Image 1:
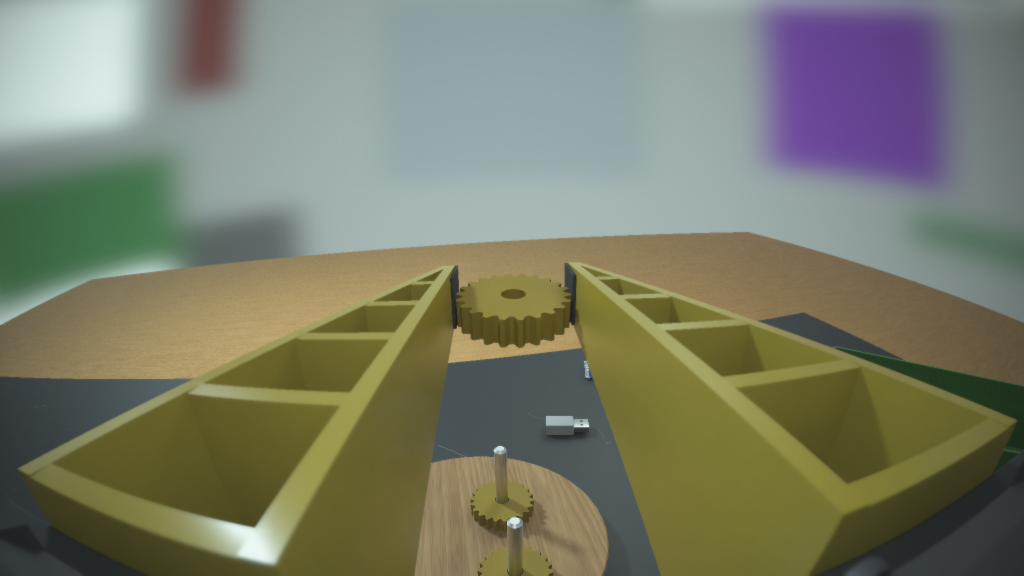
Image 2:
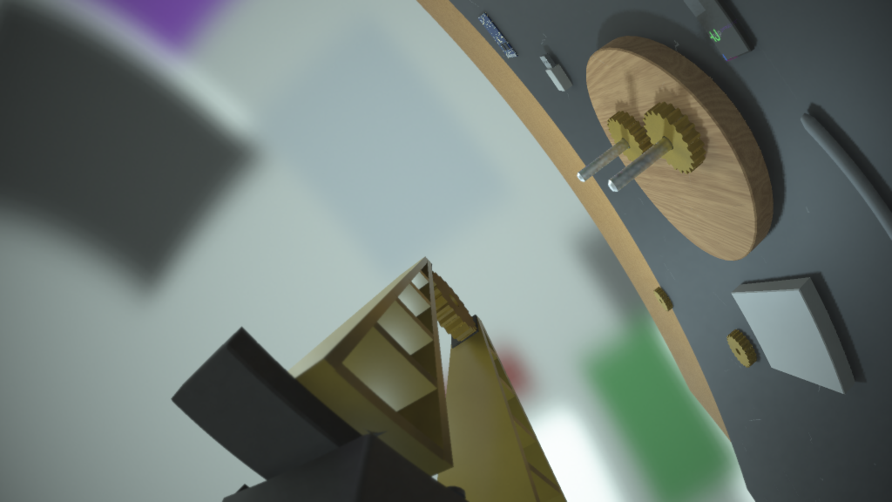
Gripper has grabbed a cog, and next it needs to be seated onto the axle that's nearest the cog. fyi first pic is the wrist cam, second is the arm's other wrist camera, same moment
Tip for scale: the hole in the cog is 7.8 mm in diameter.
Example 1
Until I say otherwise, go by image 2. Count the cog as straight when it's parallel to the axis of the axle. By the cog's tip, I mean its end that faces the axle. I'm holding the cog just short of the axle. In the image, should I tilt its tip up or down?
Down
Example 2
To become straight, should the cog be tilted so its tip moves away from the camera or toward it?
It should be tilted so its tip moves toward the camera.
